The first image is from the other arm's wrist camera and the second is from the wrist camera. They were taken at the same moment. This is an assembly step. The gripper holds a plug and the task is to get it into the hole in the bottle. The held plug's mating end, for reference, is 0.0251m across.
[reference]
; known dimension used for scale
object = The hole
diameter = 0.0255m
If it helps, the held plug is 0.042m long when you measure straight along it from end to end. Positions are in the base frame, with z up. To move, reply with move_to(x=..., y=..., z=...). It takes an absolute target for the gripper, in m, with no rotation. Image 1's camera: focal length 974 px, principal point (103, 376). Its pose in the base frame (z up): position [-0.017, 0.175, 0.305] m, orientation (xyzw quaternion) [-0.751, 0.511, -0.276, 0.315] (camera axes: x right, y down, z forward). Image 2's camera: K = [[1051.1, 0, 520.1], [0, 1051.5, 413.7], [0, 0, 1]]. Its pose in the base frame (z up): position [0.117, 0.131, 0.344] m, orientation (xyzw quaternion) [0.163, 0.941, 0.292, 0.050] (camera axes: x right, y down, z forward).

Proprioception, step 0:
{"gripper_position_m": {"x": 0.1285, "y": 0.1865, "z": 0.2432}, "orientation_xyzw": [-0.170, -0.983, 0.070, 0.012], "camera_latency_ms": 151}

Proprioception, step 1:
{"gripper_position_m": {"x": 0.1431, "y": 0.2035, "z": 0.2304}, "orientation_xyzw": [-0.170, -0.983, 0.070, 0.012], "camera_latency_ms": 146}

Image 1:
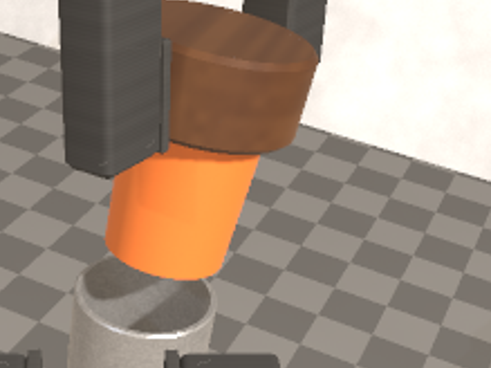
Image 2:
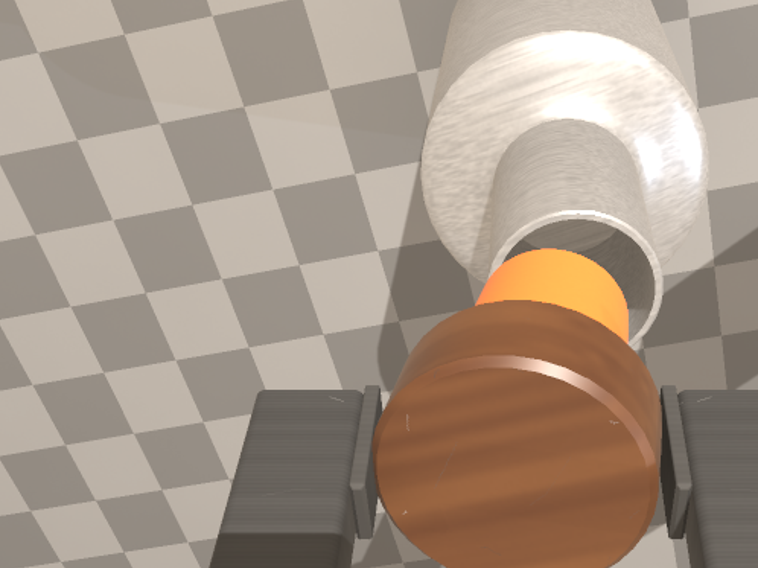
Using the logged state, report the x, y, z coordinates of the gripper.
{"x": 0.1431, "y": 0.2035, "z": 0.2304}

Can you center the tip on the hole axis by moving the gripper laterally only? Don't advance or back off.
move_to(x=0.1396, y=0.2049, z=0.2304)

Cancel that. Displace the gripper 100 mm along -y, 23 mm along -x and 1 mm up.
move_to(x=0.1201, y=0.1035, z=0.2314)
